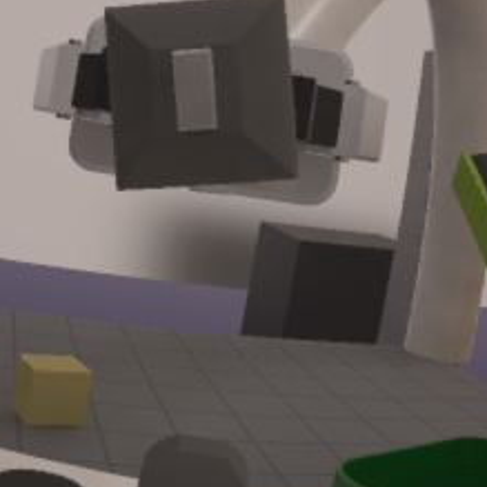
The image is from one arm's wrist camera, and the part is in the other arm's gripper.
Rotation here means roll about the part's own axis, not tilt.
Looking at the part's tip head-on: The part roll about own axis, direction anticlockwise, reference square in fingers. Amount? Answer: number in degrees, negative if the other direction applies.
13

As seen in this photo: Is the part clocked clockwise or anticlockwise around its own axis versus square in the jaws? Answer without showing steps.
Anticlockwise
